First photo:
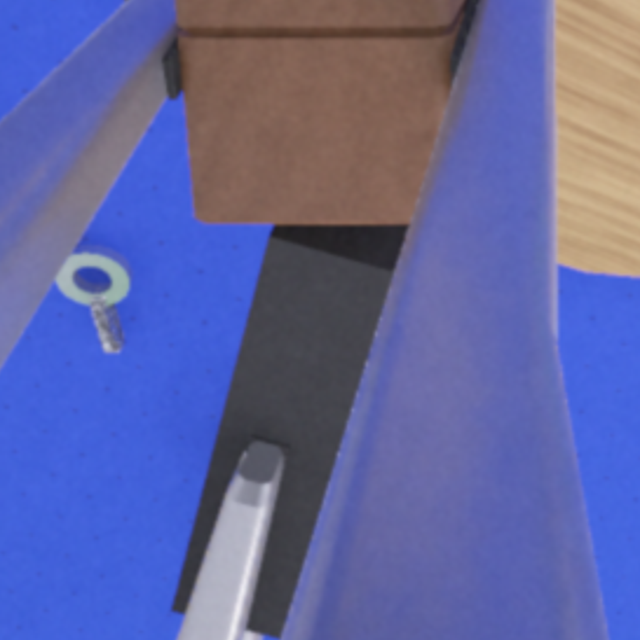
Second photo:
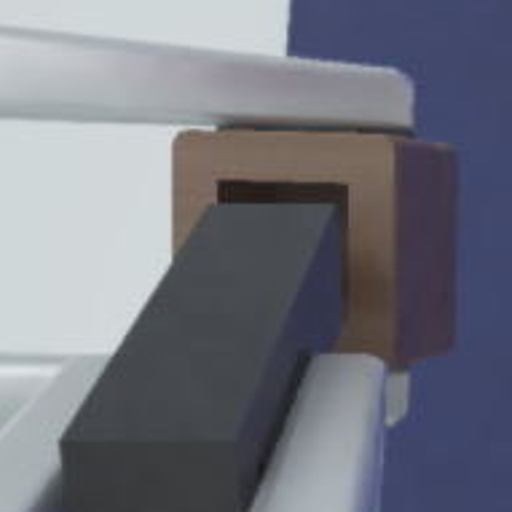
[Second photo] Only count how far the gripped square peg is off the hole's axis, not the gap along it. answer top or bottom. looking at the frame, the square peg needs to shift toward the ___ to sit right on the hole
top

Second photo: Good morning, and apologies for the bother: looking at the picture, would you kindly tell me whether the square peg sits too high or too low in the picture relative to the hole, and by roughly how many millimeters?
Too low, by 1 mm

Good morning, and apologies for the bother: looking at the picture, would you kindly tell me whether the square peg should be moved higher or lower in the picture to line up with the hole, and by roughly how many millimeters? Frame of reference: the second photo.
Higher, by 1 mm

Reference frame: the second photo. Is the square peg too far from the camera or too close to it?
Too close to the camera, by 1 mm.

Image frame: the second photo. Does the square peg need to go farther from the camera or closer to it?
Farther from the camera, by 1 mm.

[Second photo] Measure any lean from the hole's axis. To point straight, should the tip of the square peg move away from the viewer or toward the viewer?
toward

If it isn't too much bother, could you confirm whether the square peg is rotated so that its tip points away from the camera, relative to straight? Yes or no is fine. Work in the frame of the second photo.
Yes

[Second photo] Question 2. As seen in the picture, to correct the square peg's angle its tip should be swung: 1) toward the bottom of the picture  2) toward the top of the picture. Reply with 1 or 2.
1
